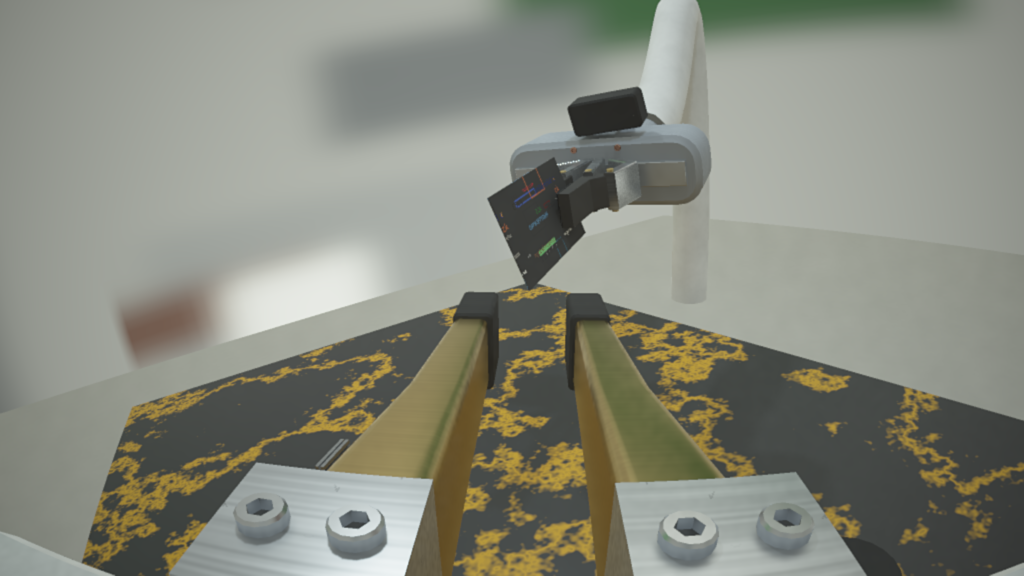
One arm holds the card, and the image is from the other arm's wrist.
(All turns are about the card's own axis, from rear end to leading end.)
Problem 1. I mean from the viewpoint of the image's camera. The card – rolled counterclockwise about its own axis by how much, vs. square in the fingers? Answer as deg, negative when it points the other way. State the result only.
15
